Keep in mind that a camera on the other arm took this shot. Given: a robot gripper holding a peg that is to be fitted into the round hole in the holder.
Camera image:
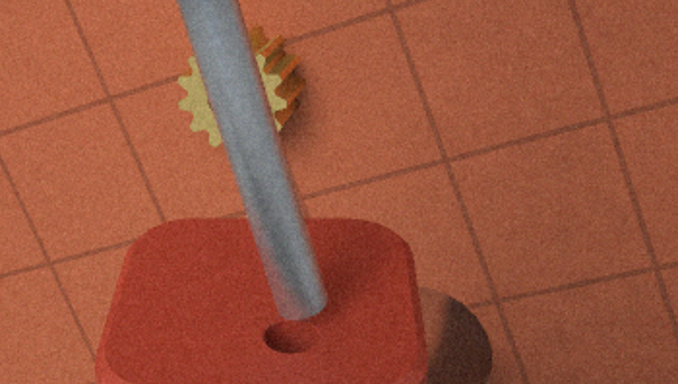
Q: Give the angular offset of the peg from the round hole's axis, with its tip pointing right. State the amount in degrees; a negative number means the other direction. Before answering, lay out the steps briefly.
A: Tip at (305, 311)
20 mm back along its center line: (243, 114)
If it were straight, that would be at (304, 109)
The difference has a component of 61.8 px left
At about 12.15 px/mm, that's 61.8 / 12.15 = 5.1 mm
Its rear end leans asin(5.1 / 20) = 15° that way, so its tip points right
Final answer: 15
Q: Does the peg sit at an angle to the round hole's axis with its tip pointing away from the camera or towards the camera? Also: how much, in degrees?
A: 1 degree towards
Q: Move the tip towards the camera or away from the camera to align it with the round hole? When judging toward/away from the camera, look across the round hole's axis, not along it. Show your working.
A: Tip at (305, 311), round hole at (291, 335)
Gap along the axis ≈ 1.8 mm
Pushed straight in, it lands at (305, 327)
Its miss has a component of 7.6 px away from the camera
Scale that way ≈ 6.71 px/mm
Offset = 7.6 / 6.71 = 1.1 mm
Final answer: Towards
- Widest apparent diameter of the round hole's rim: 55 px
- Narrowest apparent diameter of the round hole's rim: 33 px
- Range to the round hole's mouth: 9.8 cm
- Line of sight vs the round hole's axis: 53 degrees
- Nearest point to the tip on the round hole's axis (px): (291, 318)
